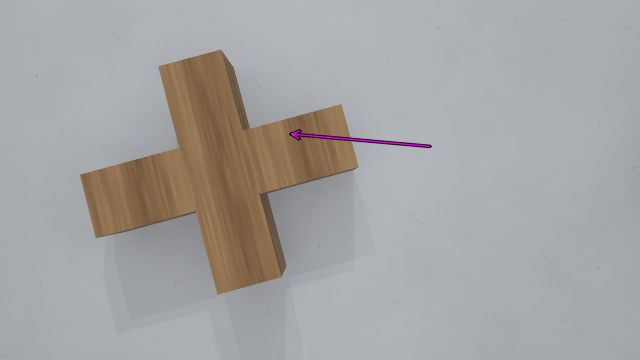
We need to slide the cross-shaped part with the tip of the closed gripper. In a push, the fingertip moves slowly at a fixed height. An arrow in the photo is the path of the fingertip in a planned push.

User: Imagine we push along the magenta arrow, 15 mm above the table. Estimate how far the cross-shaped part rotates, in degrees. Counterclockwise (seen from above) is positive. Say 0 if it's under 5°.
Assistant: 16
